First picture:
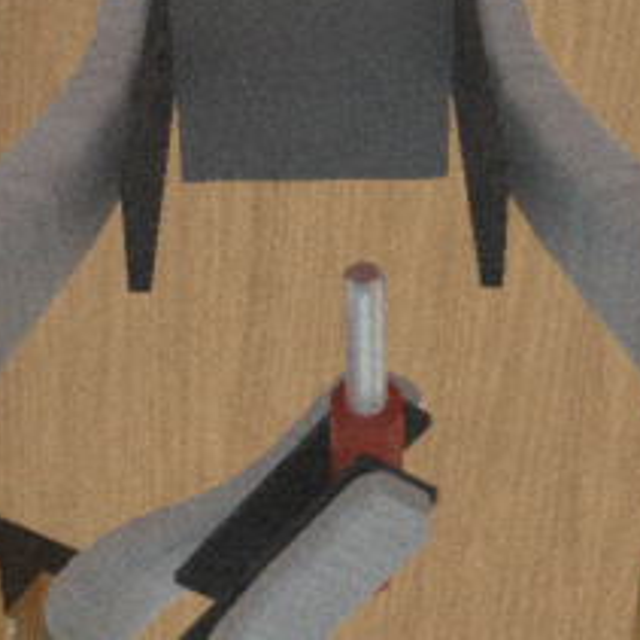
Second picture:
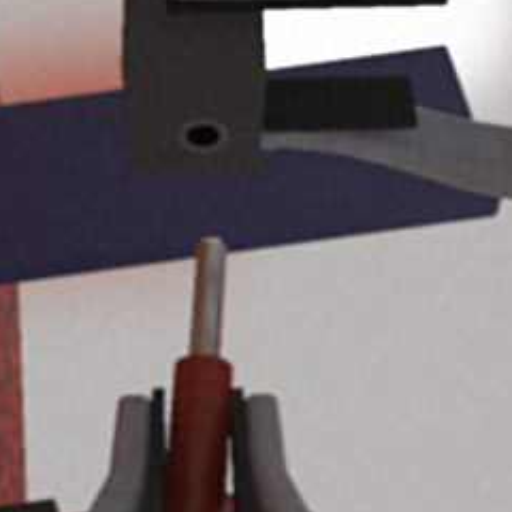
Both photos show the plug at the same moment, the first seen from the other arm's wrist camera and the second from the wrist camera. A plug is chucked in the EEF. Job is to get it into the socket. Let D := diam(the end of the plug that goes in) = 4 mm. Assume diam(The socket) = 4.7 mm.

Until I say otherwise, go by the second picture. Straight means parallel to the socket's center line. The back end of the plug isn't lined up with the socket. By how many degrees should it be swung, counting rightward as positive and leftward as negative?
+4°

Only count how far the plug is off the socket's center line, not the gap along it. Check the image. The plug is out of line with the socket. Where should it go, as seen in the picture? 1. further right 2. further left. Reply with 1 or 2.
2

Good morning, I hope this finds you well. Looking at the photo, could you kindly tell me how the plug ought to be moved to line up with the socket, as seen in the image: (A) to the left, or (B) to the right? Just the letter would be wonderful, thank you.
A

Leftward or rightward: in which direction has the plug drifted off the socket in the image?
Rightward

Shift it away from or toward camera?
Toward

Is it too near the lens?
No
